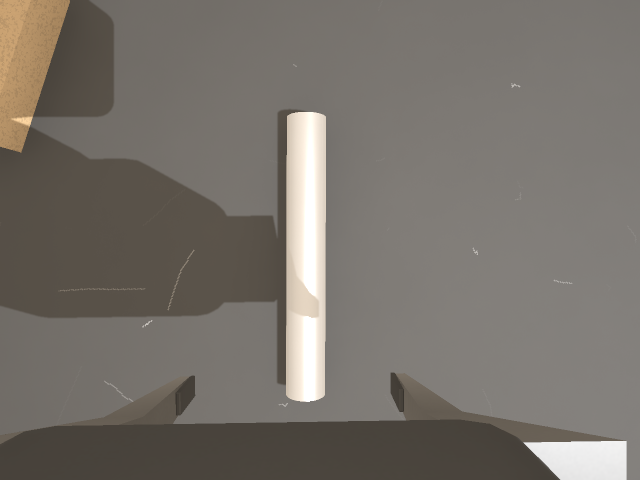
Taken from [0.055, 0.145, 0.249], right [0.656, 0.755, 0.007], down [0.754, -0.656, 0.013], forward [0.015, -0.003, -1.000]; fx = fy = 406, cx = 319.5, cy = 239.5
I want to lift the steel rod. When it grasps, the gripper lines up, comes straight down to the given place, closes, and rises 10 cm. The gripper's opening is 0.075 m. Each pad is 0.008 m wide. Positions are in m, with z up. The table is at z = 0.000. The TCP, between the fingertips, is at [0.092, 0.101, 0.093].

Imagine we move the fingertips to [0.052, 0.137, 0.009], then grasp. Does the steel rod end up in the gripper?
Yes.

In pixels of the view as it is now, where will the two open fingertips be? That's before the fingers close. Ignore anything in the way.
[239, 240] and [366, 239]

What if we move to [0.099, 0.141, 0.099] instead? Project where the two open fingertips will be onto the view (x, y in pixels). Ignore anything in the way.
[284, 332] and [486, 329]

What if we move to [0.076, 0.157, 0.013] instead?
[291, 250] and [420, 248]

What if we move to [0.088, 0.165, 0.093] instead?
[313, 267] and [507, 265]

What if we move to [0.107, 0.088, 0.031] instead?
[229, 378] and [369, 376]

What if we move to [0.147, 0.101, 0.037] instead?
[296, 424] and [439, 422]

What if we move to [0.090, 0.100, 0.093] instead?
[191, 382] and [385, 379]
